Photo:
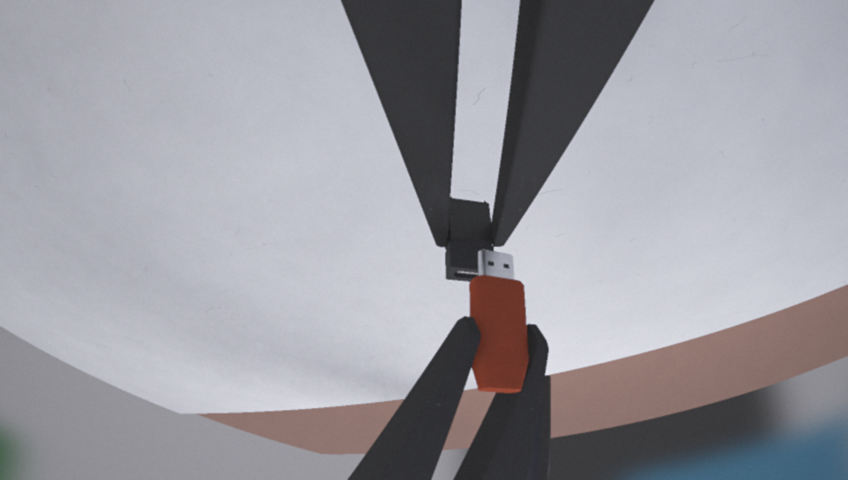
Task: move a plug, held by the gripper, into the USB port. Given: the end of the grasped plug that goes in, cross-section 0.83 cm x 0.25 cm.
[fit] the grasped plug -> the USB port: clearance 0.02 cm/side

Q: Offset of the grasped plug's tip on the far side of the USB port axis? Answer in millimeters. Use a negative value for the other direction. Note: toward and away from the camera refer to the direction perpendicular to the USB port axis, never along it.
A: -14.4
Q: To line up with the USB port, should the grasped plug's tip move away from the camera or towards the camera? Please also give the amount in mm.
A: 14.4 mm away
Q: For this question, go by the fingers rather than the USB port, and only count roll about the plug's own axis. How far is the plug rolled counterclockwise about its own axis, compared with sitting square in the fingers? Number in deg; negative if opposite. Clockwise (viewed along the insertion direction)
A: 0
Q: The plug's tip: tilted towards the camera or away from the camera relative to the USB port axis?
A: towards
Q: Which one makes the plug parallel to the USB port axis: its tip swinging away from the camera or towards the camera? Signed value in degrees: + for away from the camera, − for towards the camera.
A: 6
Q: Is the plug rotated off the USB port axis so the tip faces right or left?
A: right
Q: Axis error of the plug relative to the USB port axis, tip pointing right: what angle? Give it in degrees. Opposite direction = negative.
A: 3
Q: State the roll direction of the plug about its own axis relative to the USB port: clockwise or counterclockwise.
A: clockwise
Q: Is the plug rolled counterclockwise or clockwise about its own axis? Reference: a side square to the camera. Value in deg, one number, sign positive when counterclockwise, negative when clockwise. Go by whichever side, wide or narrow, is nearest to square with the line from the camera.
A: -25
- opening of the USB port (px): [470, 275]
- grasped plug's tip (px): [495, 253]
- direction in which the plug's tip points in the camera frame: [0.04, -0.86, 0.51]
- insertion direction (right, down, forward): [0.01, -0.80, 0.59]
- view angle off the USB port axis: 58°
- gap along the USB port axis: 3.8 mm
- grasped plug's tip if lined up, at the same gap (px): [471, 288]
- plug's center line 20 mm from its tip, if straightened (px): [503, 337]
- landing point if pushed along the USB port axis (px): [494, 240]
